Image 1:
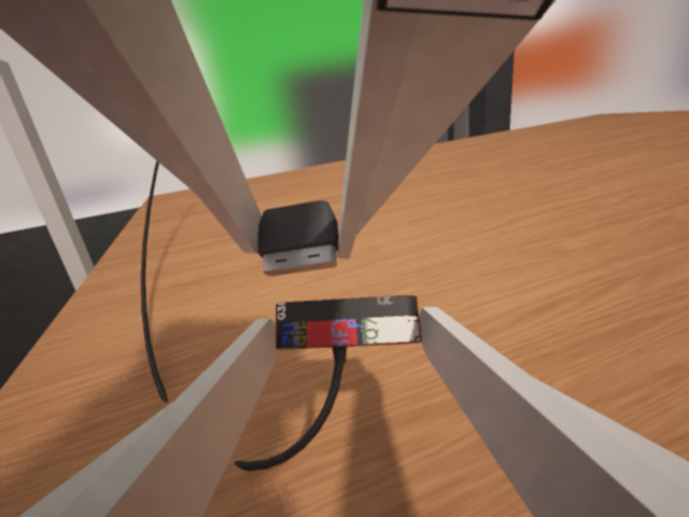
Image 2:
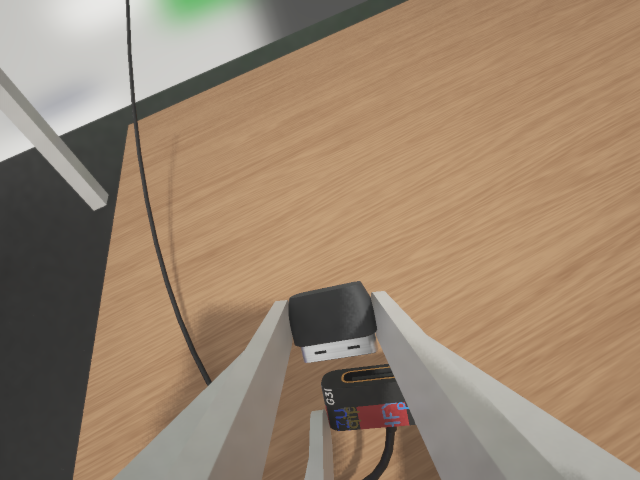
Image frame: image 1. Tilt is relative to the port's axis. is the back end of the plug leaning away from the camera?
yes

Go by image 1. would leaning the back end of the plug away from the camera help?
no

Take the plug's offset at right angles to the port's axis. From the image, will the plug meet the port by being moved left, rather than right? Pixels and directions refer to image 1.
No

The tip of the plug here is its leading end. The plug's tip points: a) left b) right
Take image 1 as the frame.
b

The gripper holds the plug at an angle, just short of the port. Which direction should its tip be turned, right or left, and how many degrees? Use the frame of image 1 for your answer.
Left, 2 degrees

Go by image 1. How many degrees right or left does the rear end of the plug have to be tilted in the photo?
2° right.

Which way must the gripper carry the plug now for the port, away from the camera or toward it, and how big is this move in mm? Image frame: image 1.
Away from the camera, 5.2 mm.

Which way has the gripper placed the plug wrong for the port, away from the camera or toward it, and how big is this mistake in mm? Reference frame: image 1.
Toward the camera, 5.2 mm.

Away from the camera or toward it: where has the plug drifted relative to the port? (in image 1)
Toward it
